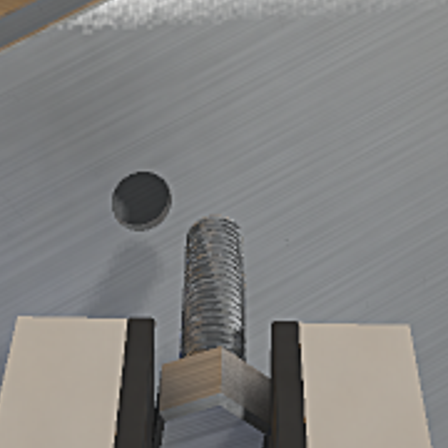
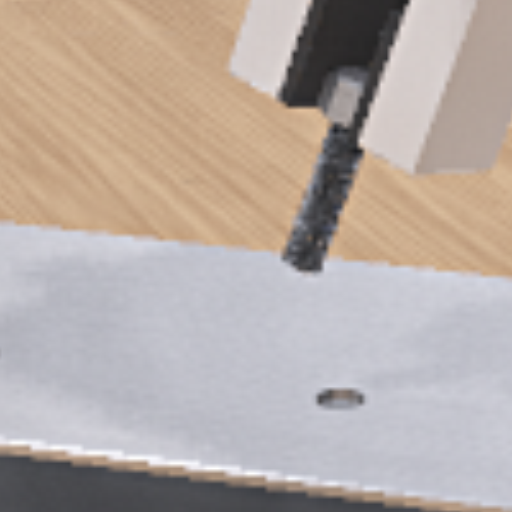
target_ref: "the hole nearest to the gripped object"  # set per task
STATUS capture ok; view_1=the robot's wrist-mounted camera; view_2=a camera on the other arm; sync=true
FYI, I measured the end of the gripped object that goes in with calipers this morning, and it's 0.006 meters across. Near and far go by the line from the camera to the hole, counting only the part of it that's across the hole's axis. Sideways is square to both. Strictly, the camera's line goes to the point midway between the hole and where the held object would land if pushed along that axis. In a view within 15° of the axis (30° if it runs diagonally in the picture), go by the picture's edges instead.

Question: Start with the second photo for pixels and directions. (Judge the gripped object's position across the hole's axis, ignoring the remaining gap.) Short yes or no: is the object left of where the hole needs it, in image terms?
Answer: Yes

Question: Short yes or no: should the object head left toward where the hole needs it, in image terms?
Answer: No

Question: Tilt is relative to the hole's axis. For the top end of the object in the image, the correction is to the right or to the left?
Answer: left

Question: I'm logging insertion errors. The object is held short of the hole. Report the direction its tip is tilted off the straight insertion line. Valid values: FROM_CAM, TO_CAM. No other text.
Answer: TO_CAM
